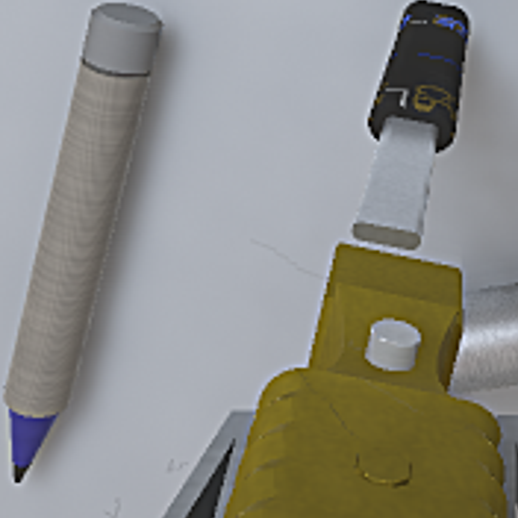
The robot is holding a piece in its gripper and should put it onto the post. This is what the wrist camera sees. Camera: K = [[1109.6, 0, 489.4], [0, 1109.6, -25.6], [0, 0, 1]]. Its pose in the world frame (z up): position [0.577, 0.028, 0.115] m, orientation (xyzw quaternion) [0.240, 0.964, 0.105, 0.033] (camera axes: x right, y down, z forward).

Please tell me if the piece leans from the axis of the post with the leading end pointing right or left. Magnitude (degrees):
2.2° left

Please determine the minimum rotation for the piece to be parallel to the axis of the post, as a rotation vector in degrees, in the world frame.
[-2, 4, 0]

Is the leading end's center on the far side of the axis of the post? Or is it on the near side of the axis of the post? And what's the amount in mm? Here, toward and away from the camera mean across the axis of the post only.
4 mm to the far side

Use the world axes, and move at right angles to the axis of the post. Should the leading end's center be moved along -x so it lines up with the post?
yes

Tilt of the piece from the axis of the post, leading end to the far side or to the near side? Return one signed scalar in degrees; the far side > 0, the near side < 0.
4.2

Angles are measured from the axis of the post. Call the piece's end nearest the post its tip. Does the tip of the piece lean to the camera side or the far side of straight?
It leans to the far side, by 4.2°.

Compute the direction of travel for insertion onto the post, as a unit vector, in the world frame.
[0.00, 0.00, -1.00]

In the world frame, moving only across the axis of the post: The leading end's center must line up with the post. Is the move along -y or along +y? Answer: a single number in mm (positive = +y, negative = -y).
-4

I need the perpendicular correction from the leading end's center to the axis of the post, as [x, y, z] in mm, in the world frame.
[-1.5, -4.4, 0.0]

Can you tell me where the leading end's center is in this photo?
(391, 289)

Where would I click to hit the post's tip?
(386, 236)

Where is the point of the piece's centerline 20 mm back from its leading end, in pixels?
(380, 391)

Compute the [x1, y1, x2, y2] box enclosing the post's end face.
[352, 222, 420, 250]

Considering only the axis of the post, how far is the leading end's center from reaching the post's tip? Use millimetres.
3 mm

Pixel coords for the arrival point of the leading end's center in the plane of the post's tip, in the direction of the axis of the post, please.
(394, 276)
